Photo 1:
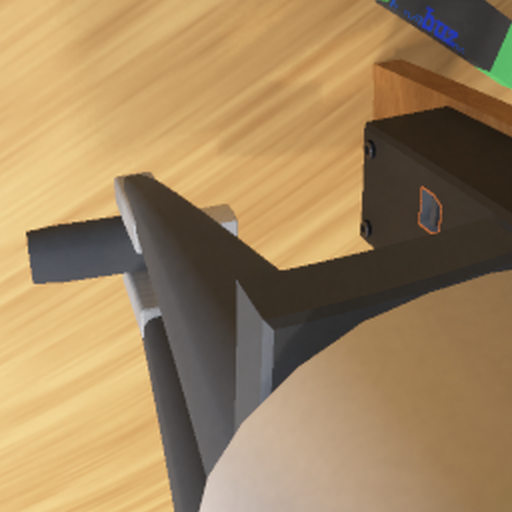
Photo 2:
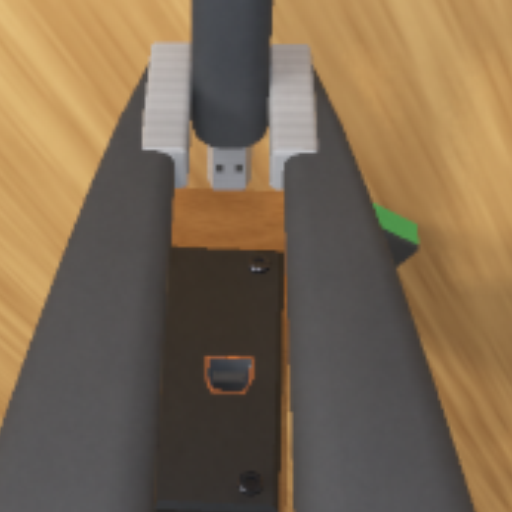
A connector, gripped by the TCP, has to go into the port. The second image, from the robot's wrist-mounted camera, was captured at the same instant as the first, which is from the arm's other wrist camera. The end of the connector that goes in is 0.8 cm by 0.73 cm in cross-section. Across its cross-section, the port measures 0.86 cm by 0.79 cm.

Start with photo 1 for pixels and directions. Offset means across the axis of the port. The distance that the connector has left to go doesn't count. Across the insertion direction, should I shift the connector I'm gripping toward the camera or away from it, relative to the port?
I should shift it toward the camera.
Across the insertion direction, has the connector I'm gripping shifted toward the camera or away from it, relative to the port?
It has shifted away from the camera.
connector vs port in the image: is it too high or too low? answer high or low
high
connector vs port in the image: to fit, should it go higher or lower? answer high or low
low
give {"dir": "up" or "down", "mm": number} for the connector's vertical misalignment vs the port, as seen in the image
{"dir": "up", "mm": 6.6}
